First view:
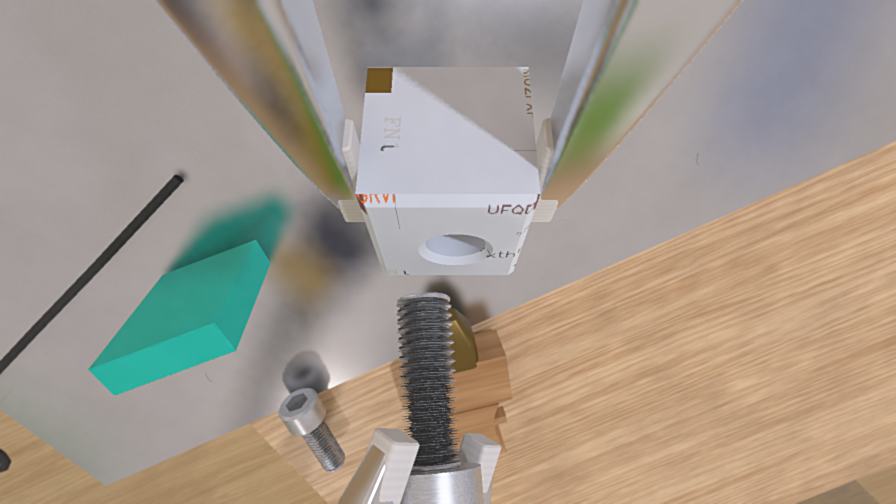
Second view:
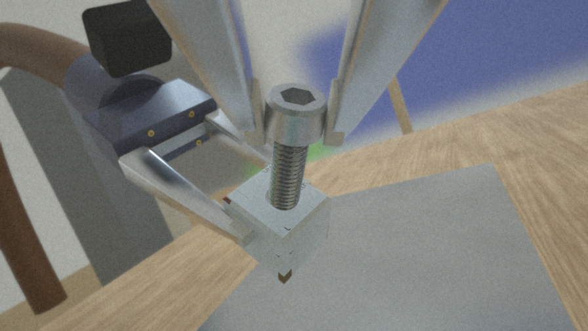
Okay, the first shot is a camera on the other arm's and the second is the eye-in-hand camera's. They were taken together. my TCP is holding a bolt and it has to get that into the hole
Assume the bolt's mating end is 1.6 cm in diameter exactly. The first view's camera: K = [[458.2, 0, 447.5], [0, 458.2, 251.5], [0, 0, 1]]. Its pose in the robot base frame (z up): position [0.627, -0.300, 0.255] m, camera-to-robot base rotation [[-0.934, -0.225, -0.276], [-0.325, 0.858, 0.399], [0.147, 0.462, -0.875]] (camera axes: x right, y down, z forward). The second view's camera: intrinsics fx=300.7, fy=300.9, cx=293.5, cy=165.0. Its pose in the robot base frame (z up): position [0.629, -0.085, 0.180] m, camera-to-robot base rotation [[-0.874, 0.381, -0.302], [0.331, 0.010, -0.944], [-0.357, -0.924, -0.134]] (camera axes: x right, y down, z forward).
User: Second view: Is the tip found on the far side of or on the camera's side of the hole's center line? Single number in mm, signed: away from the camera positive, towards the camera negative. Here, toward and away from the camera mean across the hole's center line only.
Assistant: -13
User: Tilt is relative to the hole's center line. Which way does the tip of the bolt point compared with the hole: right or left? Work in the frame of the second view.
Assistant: Left
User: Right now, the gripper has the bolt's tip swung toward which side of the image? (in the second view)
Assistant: Left
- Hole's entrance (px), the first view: (455, 250)
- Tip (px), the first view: (423, 298)
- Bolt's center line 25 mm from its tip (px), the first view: (428, 389)
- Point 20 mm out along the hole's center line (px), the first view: (456, 320)
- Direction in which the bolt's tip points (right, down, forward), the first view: [-0.07, -0.94, 0.34]
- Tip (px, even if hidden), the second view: (283, 199)
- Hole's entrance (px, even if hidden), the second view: (283, 196)
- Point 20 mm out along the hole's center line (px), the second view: (282, 170)
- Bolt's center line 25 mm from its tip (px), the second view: (288, 163)
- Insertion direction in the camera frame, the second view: [-0.01, 0.75, 0.66]
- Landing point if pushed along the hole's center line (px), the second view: (283, 213)
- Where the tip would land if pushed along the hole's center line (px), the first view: (424, 263)
